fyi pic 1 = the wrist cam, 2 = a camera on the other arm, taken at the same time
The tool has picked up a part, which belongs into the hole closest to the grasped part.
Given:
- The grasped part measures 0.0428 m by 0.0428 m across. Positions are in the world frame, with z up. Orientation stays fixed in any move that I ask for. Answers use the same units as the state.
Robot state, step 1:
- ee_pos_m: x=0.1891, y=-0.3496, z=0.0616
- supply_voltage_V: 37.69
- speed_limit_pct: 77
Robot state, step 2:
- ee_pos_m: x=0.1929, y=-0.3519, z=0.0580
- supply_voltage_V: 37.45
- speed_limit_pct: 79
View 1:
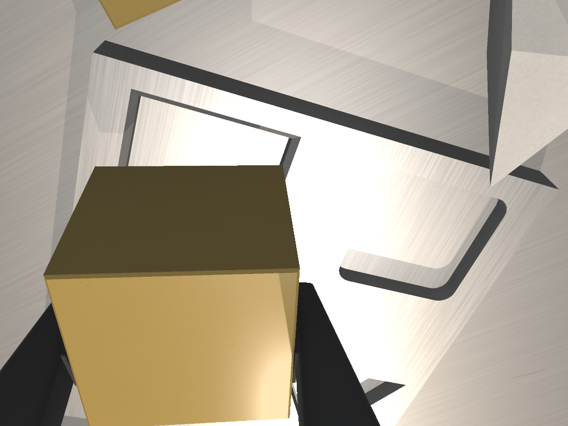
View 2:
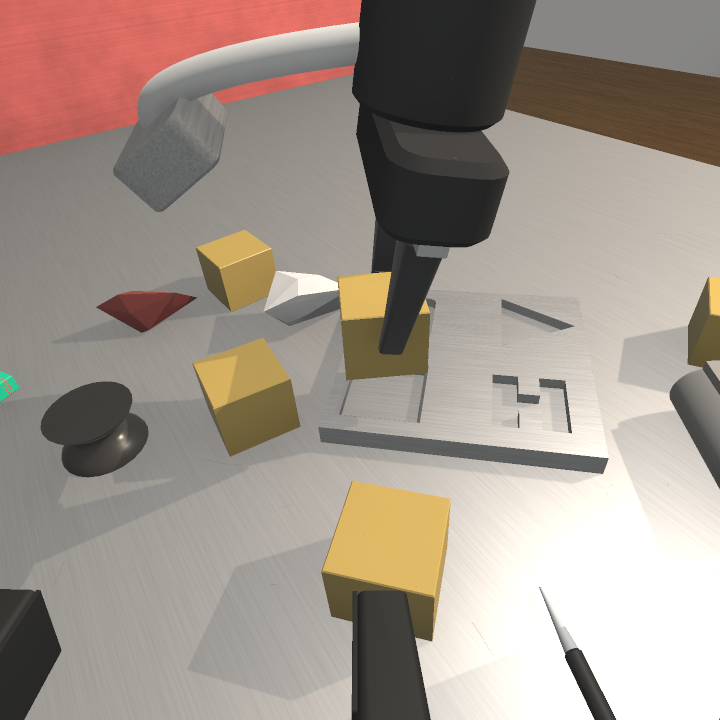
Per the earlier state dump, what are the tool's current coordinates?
x=0.1929, y=-0.3519, z=0.0580

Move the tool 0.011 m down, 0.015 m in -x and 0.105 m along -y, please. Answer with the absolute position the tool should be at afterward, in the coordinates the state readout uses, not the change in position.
x=0.1779, y=-0.4569, z=0.0470

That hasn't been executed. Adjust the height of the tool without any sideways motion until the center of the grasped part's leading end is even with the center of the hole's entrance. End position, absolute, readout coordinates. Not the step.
x=0.1929, y=-0.3519, z=0.0318
